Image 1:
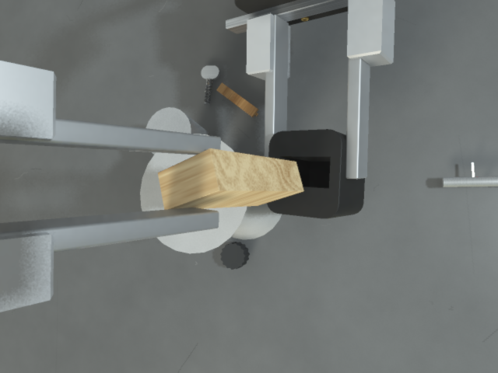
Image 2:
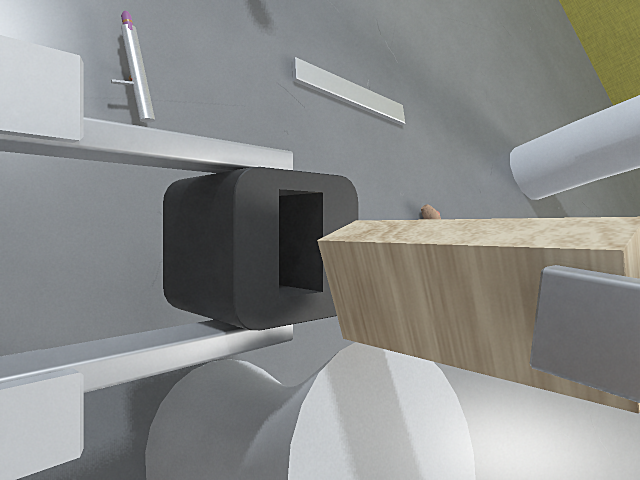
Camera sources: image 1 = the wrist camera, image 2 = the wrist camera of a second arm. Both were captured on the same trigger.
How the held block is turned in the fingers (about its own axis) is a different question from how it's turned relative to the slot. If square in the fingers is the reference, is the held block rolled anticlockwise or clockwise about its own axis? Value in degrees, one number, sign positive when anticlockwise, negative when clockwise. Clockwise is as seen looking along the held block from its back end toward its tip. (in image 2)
19
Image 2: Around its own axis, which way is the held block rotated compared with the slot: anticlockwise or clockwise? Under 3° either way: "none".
anticlockwise
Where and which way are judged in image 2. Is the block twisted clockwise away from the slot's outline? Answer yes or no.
No
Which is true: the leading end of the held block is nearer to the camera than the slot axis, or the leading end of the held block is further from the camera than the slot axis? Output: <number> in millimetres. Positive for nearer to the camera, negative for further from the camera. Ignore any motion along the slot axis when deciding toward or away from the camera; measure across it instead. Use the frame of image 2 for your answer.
-8.9
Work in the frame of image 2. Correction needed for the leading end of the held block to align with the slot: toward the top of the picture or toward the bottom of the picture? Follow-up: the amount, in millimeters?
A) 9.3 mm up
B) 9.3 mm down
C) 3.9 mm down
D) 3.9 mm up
A
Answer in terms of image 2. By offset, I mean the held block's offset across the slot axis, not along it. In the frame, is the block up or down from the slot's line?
It's down from the line in the frame.
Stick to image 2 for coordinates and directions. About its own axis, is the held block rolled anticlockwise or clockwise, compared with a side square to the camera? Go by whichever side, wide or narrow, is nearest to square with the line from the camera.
anticlockwise
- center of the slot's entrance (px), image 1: [303, 171]
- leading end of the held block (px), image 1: [276, 184]
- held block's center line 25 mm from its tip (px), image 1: [250, 183]
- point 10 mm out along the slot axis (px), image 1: [295, 170]
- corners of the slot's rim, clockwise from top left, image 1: [280, 156], [330, 156], [328, 188], [278, 185]
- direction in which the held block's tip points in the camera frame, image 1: [0.58, 0.04, 0.81]
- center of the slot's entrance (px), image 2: [302, 242]
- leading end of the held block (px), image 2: [349, 278]
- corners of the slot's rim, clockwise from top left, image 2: [279, 189], [323, 192], [323, 291], [279, 297]
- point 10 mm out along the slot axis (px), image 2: [325, 243]
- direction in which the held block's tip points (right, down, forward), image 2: [-0.67, 0.00, 0.74]
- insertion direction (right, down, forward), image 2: [-0.67, 0.00, 0.74]
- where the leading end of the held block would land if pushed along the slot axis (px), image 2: [321, 275]
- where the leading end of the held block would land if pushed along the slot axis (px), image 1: [286, 184]
